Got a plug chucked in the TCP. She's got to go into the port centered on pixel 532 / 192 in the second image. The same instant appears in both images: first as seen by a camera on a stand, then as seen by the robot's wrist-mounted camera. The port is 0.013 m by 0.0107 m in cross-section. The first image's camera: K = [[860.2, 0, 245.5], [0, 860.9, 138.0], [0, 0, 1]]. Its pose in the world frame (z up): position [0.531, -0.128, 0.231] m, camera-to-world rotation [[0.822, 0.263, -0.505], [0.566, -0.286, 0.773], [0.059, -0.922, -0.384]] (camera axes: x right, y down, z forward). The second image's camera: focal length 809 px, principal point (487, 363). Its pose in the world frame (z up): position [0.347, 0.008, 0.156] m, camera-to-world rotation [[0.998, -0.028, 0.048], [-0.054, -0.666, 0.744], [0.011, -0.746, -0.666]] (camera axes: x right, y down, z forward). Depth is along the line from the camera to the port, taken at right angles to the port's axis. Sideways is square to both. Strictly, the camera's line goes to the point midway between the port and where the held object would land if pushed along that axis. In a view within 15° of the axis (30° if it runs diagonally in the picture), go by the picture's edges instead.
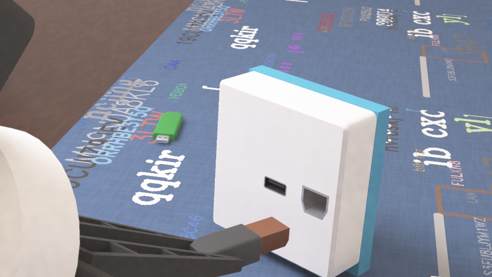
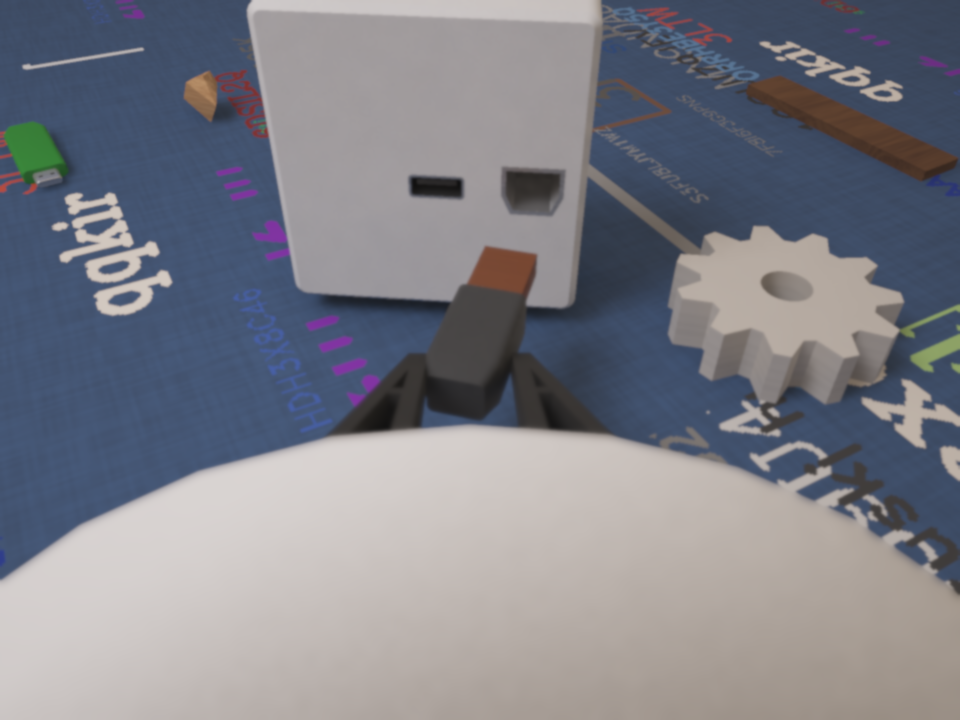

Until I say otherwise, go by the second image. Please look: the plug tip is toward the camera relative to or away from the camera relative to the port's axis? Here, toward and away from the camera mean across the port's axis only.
Away
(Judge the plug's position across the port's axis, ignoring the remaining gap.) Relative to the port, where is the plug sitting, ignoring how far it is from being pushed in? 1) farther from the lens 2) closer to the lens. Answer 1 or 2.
1
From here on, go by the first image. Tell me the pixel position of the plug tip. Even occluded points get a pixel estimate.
(280, 232)
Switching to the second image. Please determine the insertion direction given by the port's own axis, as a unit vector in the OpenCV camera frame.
[0.08, -0.66, 0.74]
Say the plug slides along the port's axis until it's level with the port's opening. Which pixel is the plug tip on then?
(515, 225)
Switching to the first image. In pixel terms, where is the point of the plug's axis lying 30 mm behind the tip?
(225, 250)
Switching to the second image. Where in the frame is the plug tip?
(510, 267)
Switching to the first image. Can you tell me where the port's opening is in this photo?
(314, 203)
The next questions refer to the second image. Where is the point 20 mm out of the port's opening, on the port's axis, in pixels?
(528, 237)
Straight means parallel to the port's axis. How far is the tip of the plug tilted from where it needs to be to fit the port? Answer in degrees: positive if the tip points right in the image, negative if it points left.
+10°
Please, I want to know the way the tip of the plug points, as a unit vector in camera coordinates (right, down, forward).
[0.26, -0.65, 0.72]
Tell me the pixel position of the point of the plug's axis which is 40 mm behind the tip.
(462, 380)
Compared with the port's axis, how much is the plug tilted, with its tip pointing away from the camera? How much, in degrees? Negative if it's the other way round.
-1
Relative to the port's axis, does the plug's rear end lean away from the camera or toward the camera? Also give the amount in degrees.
Away, 1 degree
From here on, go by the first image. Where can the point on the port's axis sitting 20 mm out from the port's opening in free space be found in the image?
(286, 217)
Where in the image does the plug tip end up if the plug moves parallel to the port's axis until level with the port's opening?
(305, 219)
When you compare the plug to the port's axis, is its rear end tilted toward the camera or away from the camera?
Away
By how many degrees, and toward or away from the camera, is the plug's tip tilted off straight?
8 degrees, toward the camera.
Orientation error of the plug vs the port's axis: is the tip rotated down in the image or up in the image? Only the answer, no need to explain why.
Down
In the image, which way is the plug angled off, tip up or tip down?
Tip down
